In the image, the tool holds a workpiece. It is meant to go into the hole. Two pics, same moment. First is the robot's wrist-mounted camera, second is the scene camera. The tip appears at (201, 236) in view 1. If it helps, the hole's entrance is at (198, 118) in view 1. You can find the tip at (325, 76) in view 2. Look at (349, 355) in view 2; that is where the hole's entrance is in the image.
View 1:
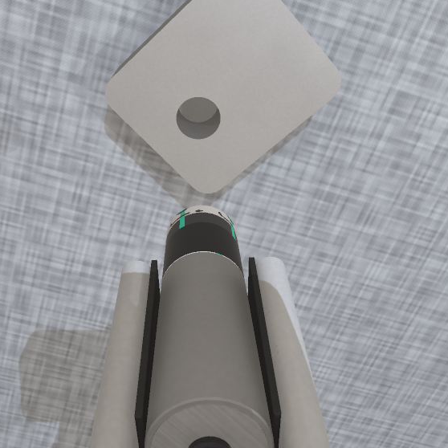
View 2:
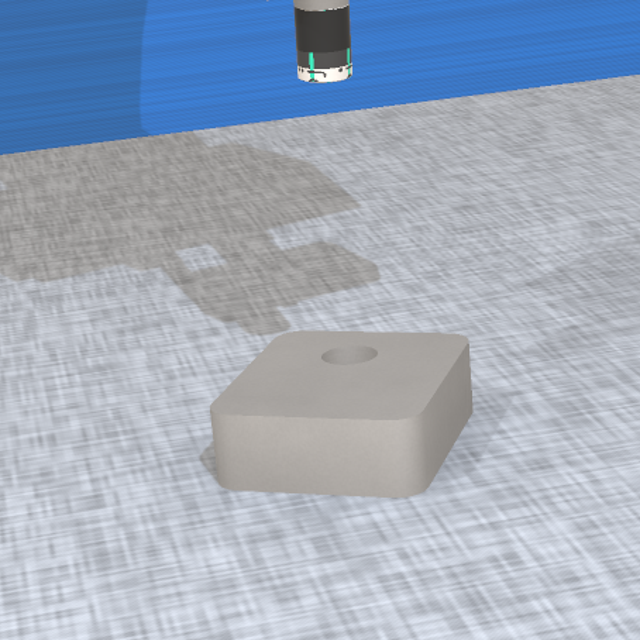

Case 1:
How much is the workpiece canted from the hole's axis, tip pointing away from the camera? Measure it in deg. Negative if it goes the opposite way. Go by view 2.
3
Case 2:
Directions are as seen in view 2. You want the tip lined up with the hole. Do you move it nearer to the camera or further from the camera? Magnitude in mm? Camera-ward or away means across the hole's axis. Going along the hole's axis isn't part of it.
0 mm
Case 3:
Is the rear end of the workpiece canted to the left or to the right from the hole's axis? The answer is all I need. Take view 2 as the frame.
right
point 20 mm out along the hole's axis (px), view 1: (198, 138)
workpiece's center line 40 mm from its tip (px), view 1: (206, 382)
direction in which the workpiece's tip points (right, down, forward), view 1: [0.00, -0.32, 0.95]
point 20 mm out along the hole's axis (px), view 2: (343, 285)
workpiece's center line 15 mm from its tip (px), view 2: (322, 19)
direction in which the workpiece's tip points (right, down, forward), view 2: [0.05, 0.92, 0.38]
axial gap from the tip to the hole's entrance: 77 mm
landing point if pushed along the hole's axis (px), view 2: (348, 354)
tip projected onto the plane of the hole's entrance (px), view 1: (198, 119)
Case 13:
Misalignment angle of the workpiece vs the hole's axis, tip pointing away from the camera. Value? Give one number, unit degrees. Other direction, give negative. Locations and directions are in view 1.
4
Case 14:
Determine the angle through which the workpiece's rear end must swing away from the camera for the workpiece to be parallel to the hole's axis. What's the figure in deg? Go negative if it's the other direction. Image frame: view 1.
4
